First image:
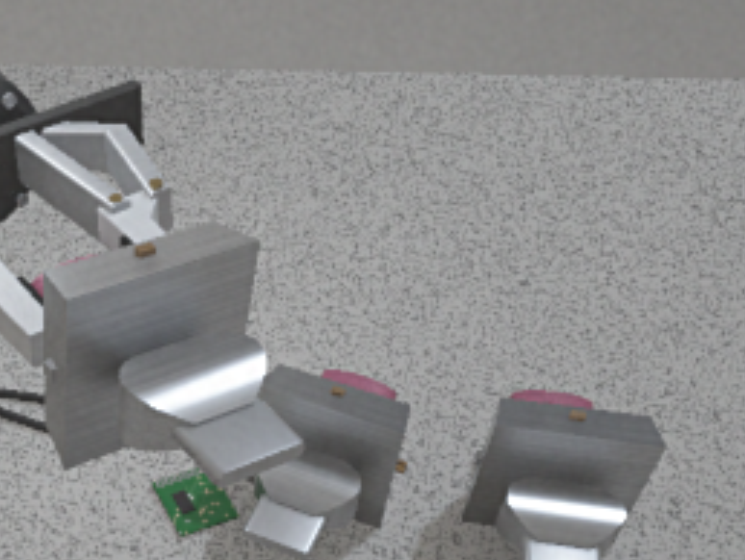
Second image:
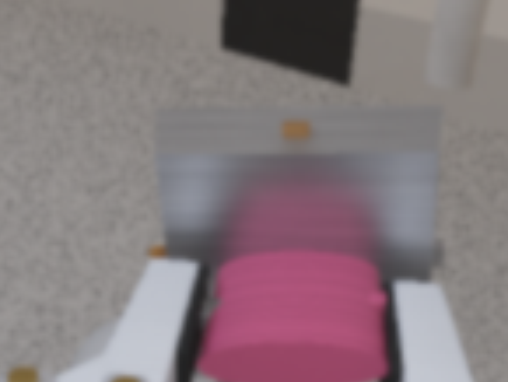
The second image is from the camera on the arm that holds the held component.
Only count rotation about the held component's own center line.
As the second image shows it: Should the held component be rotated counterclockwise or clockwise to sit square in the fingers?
clockwise
